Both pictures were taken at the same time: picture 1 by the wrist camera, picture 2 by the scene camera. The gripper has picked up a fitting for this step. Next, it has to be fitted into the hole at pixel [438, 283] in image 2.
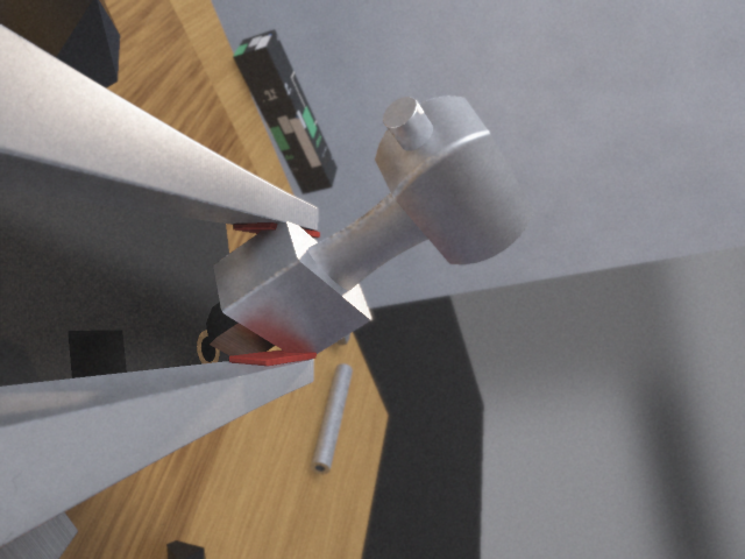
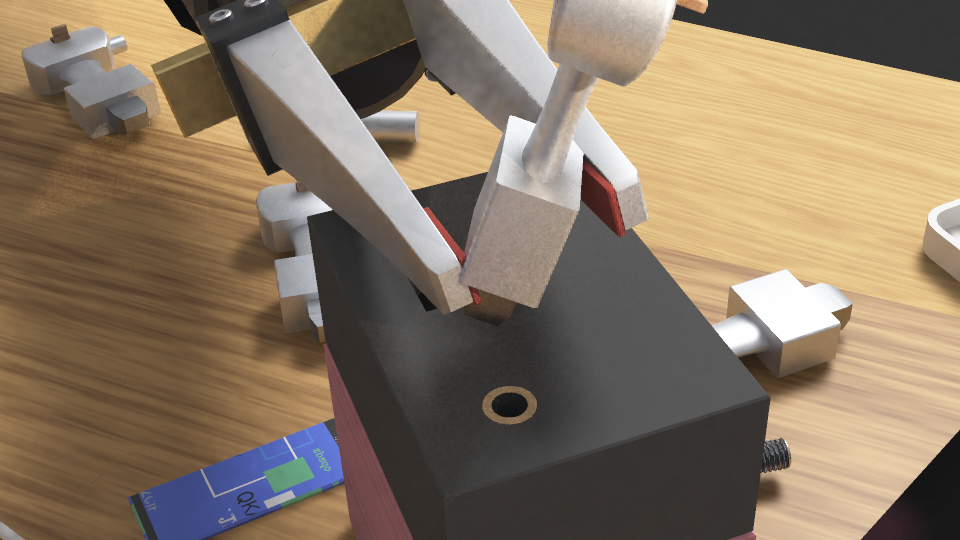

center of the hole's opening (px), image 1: x=99, y=356
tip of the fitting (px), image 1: x=221, y=341
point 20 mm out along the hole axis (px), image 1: x=190, y=341
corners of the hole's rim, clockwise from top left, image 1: x=67, y=330, x=122, y=330, x=127, y=380, x=72, y=386
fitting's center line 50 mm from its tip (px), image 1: x=414, y=213
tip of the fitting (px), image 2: x=483, y=307
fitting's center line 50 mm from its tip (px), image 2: x=589, y=44
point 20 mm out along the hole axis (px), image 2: x=432, y=196
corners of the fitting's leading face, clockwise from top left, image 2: x=469, y=289, x=501, y=300, x=497, y=326, x=464, y=315
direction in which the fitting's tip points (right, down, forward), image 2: [-0.32, 0.81, 0.48]
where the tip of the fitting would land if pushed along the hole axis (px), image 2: x=486, y=358
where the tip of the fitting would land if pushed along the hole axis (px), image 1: x=176, y=349

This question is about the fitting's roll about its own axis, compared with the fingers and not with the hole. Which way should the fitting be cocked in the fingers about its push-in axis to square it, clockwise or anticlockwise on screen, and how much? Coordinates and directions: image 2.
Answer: anticlockwise, 31°

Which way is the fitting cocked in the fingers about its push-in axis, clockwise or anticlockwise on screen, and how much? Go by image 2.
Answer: clockwise, 31°

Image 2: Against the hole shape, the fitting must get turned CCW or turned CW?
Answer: CCW

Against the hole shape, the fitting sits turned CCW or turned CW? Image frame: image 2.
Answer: CW

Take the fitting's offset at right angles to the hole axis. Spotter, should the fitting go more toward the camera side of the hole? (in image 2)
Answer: No

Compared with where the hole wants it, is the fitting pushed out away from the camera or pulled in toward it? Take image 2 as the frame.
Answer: Pulled in

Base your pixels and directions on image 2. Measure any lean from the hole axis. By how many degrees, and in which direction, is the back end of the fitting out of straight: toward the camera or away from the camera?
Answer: 6°, away from the camera

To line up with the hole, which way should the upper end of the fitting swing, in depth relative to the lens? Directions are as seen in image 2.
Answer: Toward the lens

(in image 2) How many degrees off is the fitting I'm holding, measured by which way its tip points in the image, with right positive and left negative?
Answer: -21°

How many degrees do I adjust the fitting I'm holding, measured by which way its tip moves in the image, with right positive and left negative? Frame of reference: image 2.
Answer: 21°

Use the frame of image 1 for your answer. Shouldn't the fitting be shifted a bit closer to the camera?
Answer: Yes

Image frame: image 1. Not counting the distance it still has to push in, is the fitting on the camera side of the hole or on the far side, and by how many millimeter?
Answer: On the far side, 23.3 mm.
